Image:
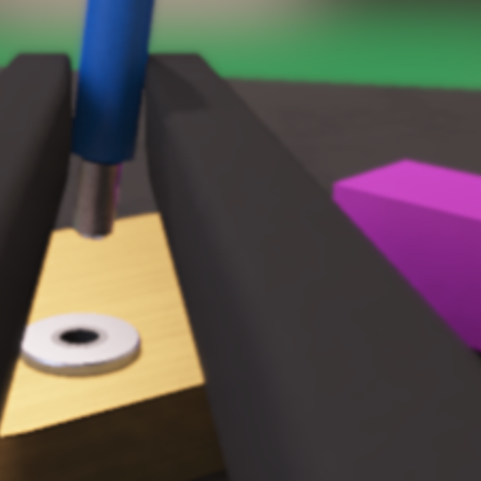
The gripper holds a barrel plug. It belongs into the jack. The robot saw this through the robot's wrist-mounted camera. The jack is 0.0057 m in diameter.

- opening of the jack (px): (79, 336)
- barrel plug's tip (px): (91, 235)
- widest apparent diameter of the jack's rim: 41 px
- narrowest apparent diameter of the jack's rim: 17 px
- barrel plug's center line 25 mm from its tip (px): (115, 46)
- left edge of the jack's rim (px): (58, 337)
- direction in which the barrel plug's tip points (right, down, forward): [-0.12, 0.98, 0.18]
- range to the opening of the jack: 15.9 cm
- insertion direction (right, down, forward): [0.02, 0.98, 0.22]
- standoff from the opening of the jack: 16 mm
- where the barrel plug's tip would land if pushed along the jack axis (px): (94, 352)
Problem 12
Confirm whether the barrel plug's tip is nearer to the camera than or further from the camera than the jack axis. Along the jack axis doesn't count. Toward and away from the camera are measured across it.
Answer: nearer
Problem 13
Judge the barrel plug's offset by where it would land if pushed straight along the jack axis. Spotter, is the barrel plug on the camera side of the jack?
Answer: Yes
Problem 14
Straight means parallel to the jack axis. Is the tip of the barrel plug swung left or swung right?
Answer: It's swung left.
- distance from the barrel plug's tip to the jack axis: 6 mm
